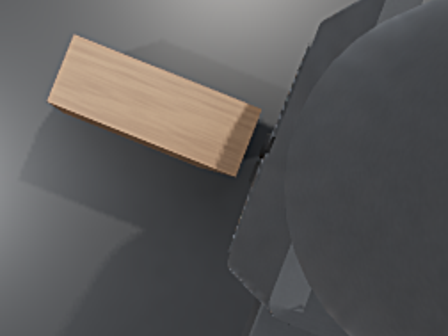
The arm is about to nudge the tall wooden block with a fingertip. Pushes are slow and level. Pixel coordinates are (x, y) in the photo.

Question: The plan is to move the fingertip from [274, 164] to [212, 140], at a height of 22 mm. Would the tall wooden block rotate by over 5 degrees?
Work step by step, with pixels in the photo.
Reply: In the photo, it goes mostly left.
The center of mass is at [146, 111].
The push's line passes through the center of mass.
Pushing left, through the center of mass, slides it with almost no turn.
Answer: No
